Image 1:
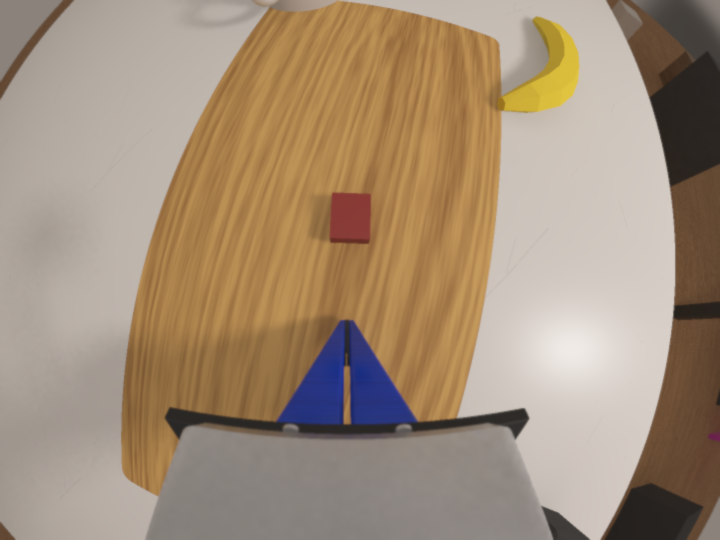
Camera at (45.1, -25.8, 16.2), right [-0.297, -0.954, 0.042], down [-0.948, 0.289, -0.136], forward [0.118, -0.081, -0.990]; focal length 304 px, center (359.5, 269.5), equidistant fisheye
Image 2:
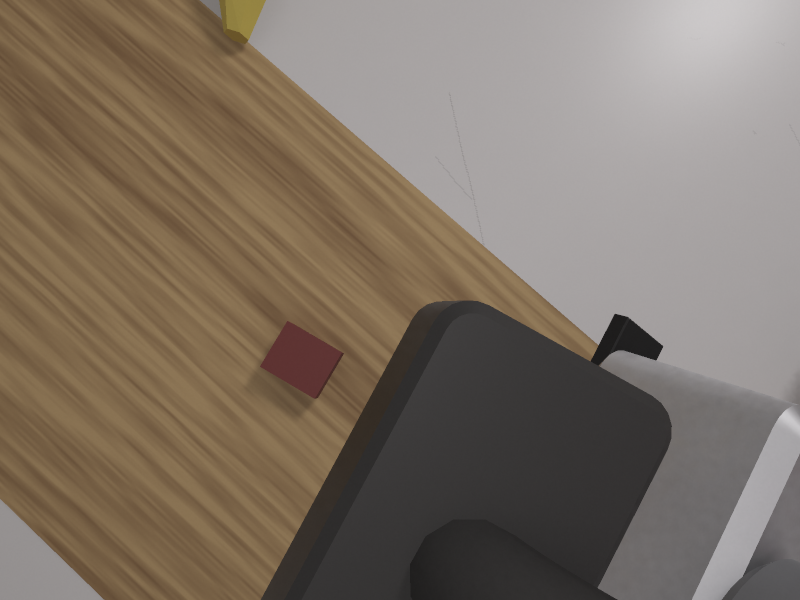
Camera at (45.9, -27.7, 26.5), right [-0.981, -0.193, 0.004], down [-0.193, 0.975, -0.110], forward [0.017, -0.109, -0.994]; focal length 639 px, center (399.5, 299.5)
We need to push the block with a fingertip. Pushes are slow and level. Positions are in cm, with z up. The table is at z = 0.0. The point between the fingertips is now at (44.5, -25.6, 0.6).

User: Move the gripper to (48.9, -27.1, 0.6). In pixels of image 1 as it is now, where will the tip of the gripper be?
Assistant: (349, 235)

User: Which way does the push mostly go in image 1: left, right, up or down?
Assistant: up

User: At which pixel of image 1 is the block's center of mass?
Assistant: (350, 218)

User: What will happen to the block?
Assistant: It slides along with almost no turn.

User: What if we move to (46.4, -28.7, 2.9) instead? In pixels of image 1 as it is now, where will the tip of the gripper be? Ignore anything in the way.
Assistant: (401, 262)
